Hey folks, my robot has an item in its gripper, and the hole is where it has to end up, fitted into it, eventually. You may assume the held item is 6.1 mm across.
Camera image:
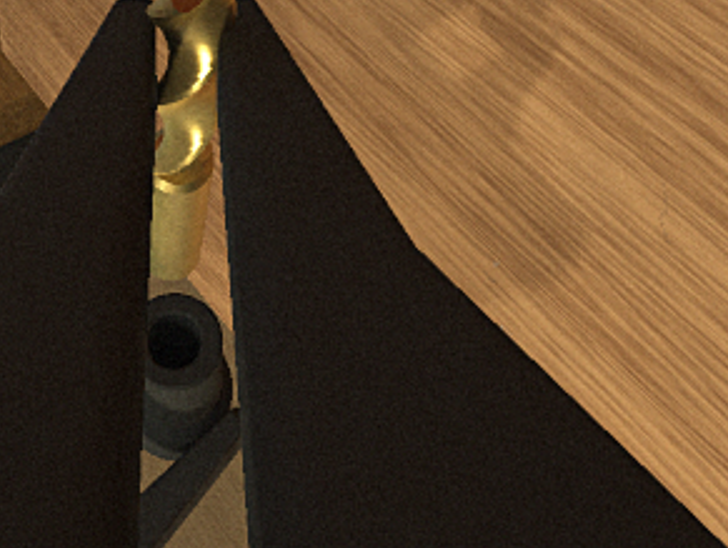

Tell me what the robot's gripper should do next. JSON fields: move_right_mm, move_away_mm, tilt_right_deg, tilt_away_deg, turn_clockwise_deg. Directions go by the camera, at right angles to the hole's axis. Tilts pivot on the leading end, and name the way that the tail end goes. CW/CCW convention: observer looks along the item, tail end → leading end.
{"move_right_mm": 0.0, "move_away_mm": -0.1, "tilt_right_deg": -2, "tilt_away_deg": 5, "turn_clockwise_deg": 0}
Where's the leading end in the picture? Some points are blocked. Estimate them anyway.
[170, 252]
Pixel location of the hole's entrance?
[174, 340]
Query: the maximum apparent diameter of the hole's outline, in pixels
54 px
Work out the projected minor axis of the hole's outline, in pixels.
53 px
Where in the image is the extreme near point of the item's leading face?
[171, 276]
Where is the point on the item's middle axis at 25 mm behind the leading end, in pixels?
[177, 172]
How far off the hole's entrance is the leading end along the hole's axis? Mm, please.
29 mm
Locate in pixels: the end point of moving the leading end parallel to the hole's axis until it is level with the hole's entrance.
[174, 339]
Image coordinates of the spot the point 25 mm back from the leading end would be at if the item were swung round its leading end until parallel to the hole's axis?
[166, 151]
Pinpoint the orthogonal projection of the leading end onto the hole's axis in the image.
[170, 253]
